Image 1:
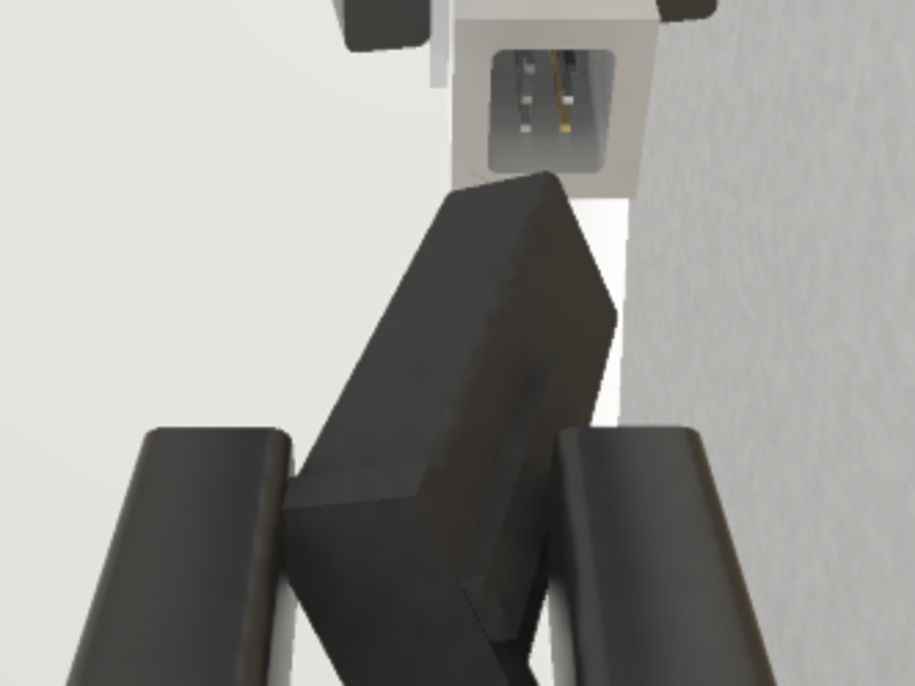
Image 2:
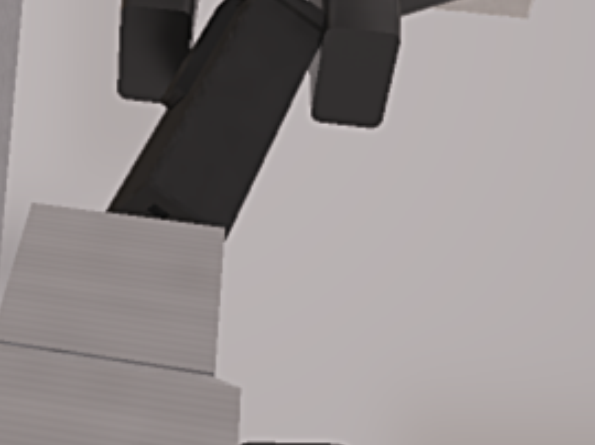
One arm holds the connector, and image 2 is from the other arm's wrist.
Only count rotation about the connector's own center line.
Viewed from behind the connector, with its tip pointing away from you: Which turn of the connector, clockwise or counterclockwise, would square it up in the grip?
Clockwise
